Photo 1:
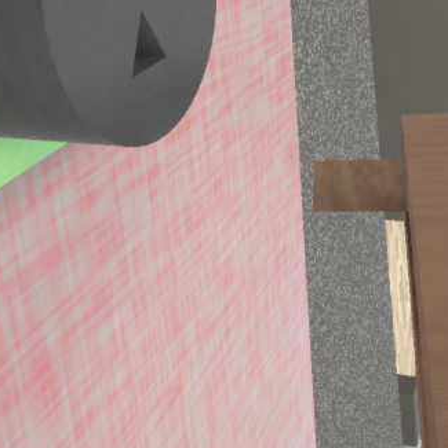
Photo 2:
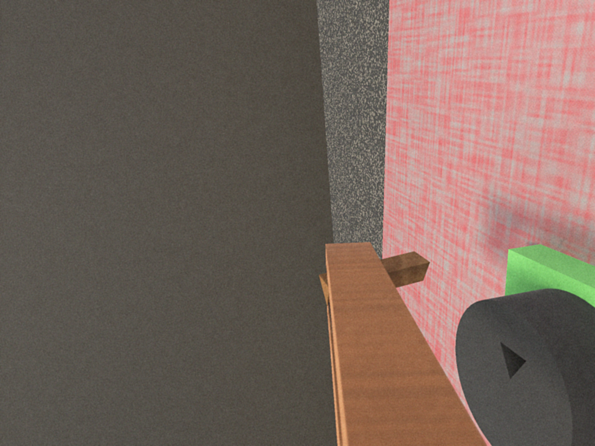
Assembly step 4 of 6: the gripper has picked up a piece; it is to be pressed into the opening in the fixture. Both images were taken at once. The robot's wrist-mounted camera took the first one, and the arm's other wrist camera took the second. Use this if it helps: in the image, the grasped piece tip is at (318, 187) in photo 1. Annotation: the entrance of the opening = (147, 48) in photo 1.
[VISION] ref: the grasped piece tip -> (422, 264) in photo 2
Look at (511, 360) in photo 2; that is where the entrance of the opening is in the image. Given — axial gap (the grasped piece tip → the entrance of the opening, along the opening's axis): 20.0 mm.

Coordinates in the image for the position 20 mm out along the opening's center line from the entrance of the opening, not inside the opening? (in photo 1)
(280, 53)

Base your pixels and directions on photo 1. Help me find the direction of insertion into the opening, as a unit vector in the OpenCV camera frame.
[-0.96, -0.04, 0.26]

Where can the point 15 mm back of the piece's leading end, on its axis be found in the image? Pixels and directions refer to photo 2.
(367, 278)

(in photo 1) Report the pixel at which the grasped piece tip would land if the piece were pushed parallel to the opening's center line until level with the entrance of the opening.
(201, 177)

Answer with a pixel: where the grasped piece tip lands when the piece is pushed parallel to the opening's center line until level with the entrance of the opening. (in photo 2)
(491, 253)

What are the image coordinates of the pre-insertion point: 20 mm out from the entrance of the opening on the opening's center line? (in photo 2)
(442, 376)

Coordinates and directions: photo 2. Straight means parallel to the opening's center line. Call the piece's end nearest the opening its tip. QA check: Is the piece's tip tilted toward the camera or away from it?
The tip is tilted 4° toward the camera.

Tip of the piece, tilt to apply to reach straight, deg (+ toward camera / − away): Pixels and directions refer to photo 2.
-4°

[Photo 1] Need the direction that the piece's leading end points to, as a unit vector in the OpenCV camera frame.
[-0.96, 0.06, 0.29]

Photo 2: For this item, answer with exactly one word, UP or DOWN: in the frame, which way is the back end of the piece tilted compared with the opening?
DOWN

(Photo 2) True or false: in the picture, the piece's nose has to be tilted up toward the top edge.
False

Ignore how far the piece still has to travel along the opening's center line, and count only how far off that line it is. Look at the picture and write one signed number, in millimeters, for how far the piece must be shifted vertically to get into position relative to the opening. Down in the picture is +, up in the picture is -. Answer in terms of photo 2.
+27.3 mm

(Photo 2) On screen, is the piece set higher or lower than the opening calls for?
higher

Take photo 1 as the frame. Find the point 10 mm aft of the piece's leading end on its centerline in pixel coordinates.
(379, 186)
